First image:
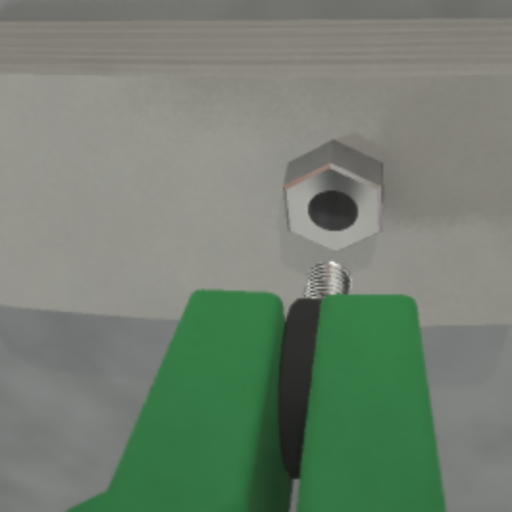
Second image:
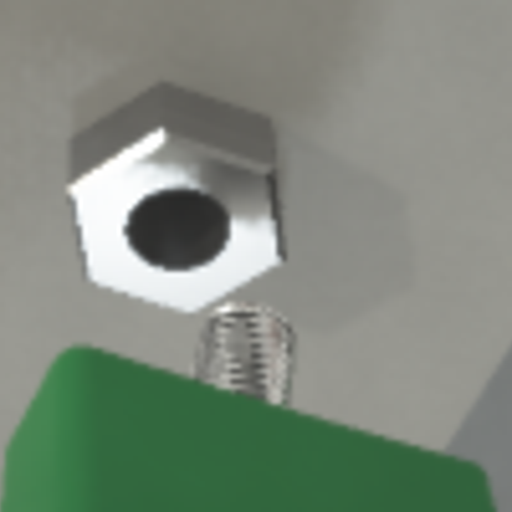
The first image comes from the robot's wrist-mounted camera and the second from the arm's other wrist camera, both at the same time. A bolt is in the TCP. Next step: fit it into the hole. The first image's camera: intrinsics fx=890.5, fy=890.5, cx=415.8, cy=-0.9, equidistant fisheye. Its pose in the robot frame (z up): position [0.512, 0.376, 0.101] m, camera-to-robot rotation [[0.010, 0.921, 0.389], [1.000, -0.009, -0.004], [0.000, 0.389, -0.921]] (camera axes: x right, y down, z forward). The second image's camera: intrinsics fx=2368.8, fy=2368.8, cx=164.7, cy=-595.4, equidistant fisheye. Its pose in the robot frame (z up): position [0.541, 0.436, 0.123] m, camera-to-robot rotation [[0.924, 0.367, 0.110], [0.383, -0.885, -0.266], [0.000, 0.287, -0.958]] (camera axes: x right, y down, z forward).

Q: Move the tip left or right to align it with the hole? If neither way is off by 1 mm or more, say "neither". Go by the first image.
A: neither
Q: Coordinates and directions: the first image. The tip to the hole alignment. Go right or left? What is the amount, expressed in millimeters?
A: Left, 1 mm
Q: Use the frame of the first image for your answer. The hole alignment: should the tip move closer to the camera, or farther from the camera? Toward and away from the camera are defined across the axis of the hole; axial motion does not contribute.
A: Closer
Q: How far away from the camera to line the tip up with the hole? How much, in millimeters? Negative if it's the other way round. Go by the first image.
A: -4
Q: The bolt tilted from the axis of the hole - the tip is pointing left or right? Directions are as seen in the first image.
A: Right
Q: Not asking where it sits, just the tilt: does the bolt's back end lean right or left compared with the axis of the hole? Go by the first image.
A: Left
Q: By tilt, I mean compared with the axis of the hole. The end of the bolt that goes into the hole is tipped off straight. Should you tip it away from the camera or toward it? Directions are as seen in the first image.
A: toward
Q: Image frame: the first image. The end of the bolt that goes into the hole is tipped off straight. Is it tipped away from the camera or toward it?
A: away
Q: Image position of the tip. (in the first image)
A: [329, 279]
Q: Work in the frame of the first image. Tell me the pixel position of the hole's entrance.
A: [333, 211]
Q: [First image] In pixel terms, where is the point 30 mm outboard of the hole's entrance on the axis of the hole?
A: [306, 415]
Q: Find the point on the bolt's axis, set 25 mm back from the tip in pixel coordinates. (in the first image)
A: [300, 442]
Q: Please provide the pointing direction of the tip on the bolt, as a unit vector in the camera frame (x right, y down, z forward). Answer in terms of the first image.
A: [0.02, -0.29, 0.96]
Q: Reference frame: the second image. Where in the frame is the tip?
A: [247, 336]
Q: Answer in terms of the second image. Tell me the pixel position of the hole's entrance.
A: [177, 229]
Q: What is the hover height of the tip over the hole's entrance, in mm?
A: 7 mm
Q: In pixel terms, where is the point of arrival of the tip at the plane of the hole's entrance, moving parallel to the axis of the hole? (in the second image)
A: [243, 251]
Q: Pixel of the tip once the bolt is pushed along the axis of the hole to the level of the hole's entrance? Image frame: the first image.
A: [334, 237]
